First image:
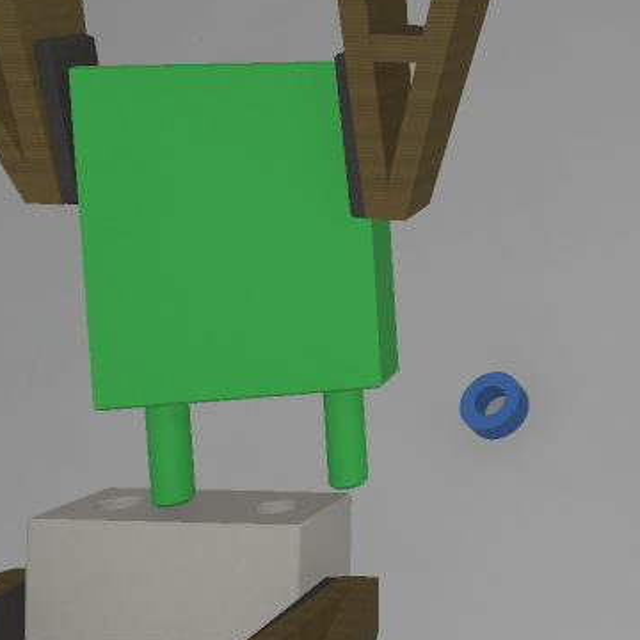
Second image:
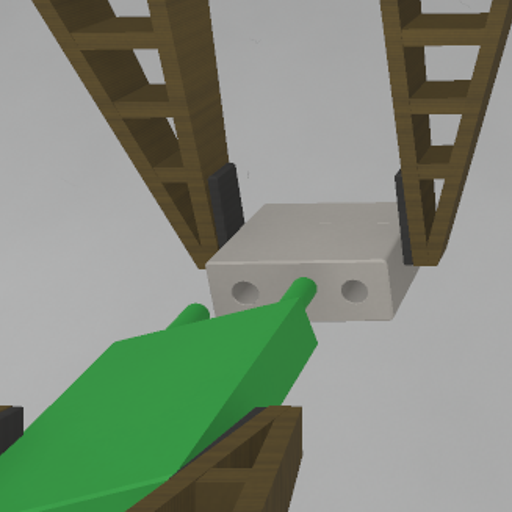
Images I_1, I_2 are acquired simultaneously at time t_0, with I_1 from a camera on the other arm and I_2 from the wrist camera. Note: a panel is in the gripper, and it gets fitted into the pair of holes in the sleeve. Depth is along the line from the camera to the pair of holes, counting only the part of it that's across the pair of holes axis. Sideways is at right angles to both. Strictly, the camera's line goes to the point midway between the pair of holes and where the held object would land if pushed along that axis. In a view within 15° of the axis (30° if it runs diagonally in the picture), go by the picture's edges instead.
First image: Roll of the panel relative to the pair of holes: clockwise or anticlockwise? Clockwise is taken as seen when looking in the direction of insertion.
Anticlockwise

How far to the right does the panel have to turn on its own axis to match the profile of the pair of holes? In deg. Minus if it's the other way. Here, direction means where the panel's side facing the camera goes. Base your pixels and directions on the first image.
-12
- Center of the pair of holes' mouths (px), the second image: (299, 292)
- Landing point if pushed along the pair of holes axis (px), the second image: (256, 294)
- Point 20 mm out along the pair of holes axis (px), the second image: (250, 360)
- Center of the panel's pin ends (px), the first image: (262, 493)
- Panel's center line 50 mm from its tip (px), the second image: (91, 499)
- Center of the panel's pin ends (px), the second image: (252, 299)
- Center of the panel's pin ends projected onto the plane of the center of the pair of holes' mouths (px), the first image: (262, 505)

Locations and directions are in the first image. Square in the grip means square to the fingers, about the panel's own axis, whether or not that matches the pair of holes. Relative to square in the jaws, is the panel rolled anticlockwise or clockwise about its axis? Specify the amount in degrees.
Anticlockwise, 12°
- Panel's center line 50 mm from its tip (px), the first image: (237, 115)
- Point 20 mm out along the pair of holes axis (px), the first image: (200, 353)

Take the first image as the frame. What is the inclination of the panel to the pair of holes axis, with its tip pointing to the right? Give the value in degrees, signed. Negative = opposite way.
+4

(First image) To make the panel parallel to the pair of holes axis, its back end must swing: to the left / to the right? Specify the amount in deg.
Right, 4°
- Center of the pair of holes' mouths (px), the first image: (197, 505)

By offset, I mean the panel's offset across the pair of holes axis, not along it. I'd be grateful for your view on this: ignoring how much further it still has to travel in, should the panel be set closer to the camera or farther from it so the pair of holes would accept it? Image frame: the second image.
closer
